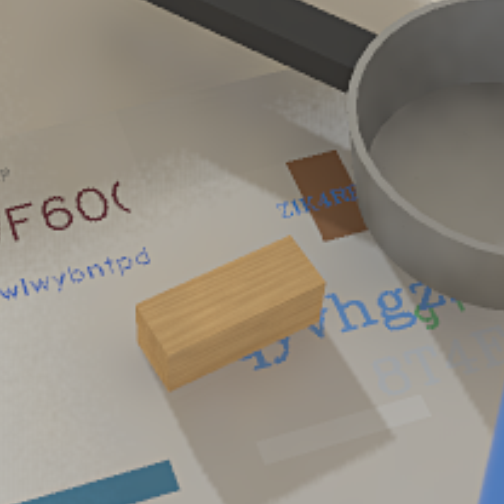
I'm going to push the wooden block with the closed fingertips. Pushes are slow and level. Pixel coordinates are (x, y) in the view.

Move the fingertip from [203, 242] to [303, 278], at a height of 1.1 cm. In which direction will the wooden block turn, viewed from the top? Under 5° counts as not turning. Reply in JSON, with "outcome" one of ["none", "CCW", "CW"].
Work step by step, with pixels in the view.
In the view, it goes mostly right.
The center of mass is at [230, 313].
The push's line passes above the center of mass.
Pushing right, above the center of mass, turns it clockwise.
Answer: {"outcome": "CW"}
